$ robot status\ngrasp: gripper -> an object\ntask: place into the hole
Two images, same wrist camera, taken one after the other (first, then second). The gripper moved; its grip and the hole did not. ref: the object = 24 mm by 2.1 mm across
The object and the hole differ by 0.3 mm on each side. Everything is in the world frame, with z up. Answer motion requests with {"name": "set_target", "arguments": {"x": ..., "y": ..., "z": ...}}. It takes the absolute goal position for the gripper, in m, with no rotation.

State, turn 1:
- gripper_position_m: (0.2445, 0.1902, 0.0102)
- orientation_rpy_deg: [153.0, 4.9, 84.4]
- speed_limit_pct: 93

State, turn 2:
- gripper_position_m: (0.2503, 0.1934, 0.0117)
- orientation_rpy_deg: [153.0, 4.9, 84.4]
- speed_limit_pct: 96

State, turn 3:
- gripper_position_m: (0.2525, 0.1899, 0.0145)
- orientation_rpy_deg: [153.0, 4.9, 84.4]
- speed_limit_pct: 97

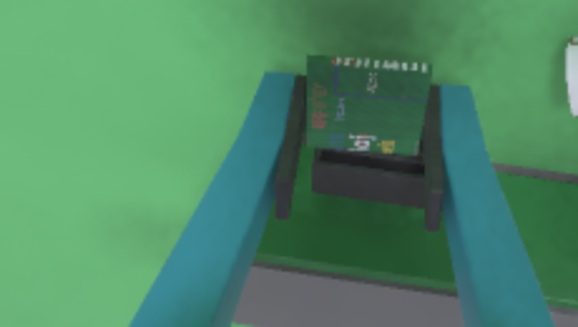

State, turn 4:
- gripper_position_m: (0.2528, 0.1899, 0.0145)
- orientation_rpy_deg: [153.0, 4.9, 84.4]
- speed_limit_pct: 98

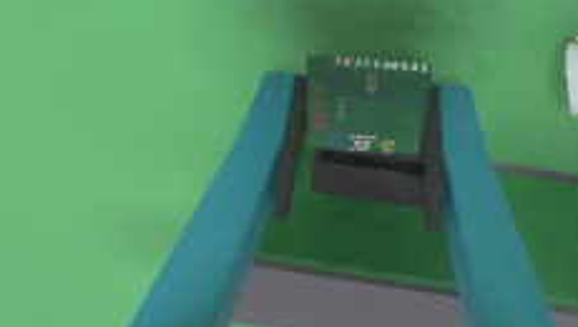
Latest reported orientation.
[153.0, 4.9, 84.4]
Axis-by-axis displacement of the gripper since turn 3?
(0.0003, 0.0000, 0.0000)
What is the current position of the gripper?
(0.2528, 0.1899, 0.0145)
